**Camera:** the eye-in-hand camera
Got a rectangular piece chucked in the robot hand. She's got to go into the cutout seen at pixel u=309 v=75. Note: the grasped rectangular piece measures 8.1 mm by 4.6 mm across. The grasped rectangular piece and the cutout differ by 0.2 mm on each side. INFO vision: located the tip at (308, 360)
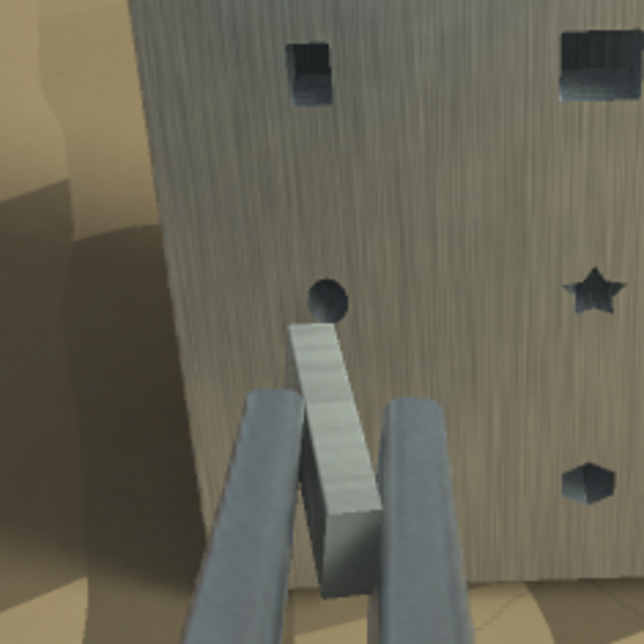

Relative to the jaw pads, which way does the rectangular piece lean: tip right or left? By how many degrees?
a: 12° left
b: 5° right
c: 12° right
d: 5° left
a
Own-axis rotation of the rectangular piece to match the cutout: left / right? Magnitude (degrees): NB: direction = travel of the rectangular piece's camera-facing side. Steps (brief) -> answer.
Across its tip, its midline runs from (284, 361) to (331, 358)
Matched to the cutout, that would run from (284, 364) to (331, 355)
So it's rolled about 8° right
=> left, 8°
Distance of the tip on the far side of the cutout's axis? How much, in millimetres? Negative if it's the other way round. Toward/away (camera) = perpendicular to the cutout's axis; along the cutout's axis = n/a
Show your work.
Tip at (308, 360), cutout at (309, 75)
Gap along the axis ≈ 27.9 mm
Pushed straight in, it lands at (326, 185)
Its miss has a component of 107.6 px to the far side
Scale that way ≈ 7.19 px/mm
Offset = 107.6 / 7.19 = 15.0 mm
=> 15.0
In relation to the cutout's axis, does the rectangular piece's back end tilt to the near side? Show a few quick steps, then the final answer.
Tip at (308, 360)
20 mm back along its center line: (340, 501)
If it were straight, that would be at (289, 535)
The difference has a component of 30.9 px to the near side
At about 8.39 px/mm, that's 30.9 / 8.39 = 3.7 mm
Its back end leans asin(3.7 / 20) = 11° that way, so its tip points to the far side
=> yes
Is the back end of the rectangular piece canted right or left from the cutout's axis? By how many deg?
right, 11°
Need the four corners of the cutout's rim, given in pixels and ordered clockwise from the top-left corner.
(284, 43), (329, 42), (333, 105), (290, 106)
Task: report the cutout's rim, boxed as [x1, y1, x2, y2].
[284, 42, 333, 106]
